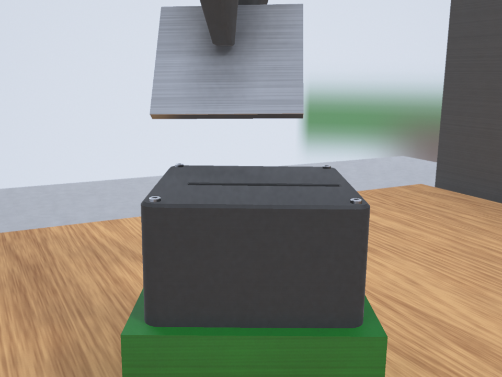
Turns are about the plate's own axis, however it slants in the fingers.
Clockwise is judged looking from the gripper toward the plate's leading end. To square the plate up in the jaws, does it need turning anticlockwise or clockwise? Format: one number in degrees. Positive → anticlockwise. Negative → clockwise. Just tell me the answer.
-23
